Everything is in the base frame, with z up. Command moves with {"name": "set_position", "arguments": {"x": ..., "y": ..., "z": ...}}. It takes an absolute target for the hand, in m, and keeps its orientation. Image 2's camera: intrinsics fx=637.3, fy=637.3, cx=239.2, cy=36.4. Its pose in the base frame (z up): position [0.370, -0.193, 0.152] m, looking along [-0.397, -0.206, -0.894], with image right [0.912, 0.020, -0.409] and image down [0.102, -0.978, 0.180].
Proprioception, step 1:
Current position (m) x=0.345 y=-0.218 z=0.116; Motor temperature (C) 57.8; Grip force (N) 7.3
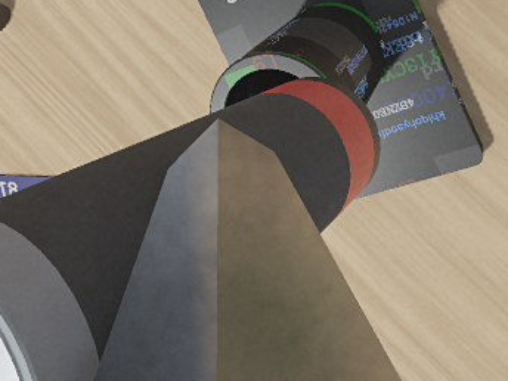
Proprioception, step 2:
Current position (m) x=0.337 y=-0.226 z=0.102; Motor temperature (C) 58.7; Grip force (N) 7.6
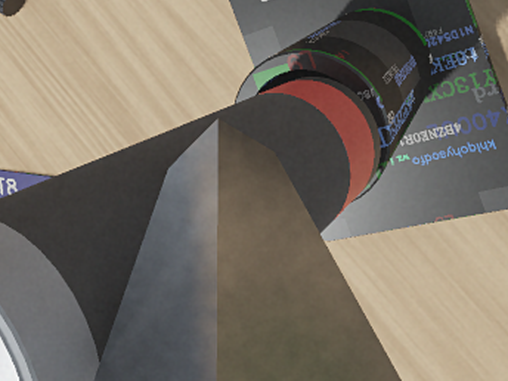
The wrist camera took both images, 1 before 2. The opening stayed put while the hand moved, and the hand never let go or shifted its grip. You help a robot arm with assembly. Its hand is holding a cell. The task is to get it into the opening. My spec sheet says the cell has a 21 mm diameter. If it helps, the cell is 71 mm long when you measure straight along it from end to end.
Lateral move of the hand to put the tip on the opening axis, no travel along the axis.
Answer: {"name": "set_position", "arguments": {"x": 0.334, "y": -0.226, "z": 0.102}}
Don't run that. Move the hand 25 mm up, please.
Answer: {"name": "set_position", "arguments": {"x": 0.337, "y": -0.226, "z": 0.127}}
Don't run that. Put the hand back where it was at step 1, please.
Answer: {"name": "set_position", "arguments": {"x": 0.345, "y": -0.218, "z": 0.116}}
